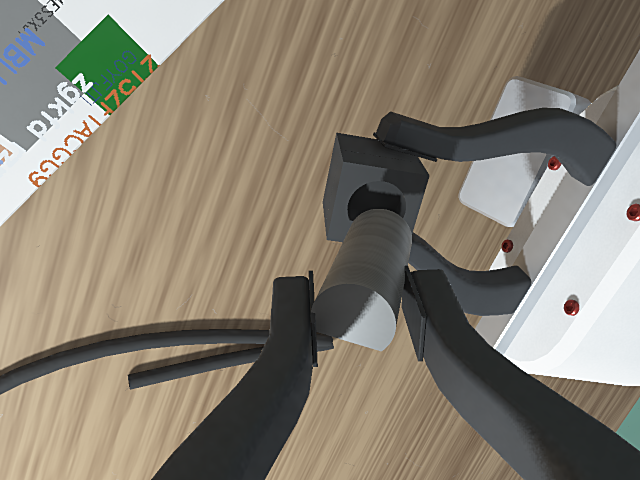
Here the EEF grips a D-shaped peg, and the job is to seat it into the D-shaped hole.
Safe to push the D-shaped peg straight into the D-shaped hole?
No. Tilt the D-shaped peg's tail end 14° to the right and 9° away from the viewer, pivoting on its tip. Shift the D-shaped peg 1 mm to the right and 1 mm toward the viewer. Then guide it straight in.

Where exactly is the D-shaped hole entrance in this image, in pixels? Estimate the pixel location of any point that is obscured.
(376, 208)

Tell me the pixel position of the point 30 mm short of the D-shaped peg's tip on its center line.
(357, 306)

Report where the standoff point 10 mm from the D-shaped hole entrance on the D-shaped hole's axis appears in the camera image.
(382, 226)

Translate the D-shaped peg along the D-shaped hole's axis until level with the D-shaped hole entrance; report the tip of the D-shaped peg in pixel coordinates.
(372, 213)

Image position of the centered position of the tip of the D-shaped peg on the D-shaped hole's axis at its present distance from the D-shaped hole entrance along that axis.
(385, 233)
